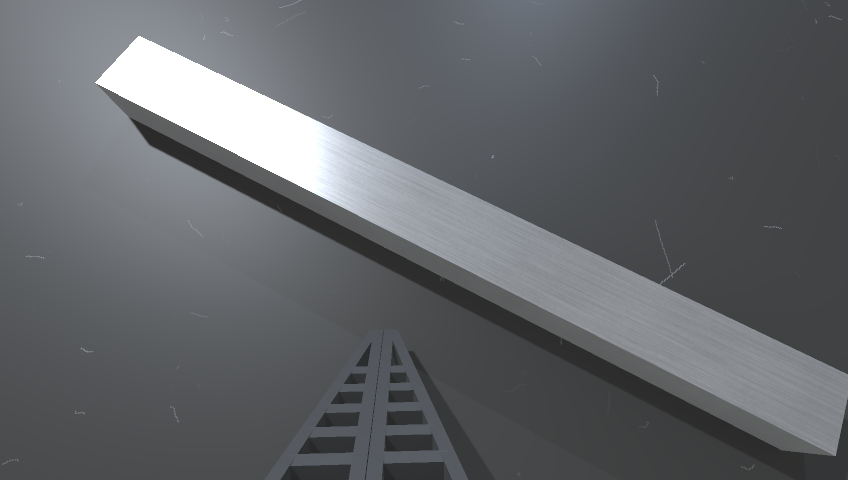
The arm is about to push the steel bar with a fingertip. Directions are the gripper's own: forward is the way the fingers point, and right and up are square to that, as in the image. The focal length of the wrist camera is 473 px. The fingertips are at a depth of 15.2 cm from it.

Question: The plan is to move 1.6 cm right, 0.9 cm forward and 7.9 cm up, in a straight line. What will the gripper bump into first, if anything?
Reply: Nothing

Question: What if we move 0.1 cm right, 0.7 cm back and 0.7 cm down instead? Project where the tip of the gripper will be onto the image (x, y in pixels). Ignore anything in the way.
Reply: (387, 367)
